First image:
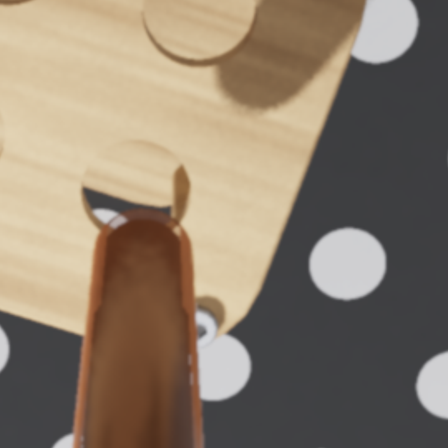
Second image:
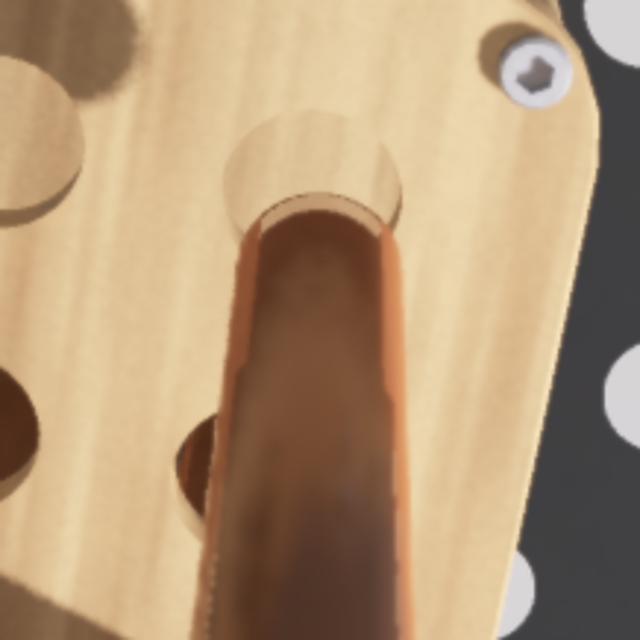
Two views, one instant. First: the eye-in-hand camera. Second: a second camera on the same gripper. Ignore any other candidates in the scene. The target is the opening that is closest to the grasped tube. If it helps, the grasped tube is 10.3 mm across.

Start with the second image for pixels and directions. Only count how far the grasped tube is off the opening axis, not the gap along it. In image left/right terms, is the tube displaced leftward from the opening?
No

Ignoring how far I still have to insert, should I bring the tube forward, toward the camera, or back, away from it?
I should bring it back.
